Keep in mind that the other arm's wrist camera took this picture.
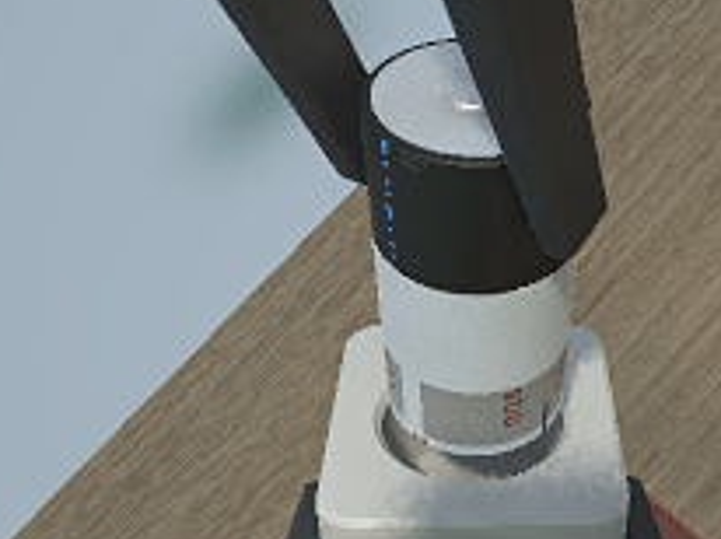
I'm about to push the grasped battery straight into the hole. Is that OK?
Not yet. Tilt the grasped battery's tail end 11 degrees farther from the camera, pivoting on its tip. Move the grasped battery 1 mm farther from the camera. Then push it straight in.

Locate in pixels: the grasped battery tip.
(476, 387)

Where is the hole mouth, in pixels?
(473, 414)

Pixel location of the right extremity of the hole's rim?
(563, 413)

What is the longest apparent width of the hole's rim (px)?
182 px

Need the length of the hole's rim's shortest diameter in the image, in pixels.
116 px

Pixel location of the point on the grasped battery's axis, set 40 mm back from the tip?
(476, 167)

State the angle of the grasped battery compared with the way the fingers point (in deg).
20 degrees

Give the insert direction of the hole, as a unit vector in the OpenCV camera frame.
[-0.04, 0.81, 0.58]

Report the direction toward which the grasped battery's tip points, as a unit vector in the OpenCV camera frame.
[-0.05, 0.69, 0.72]

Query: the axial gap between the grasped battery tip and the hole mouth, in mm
6 mm

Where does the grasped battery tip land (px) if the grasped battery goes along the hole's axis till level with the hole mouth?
(476, 417)
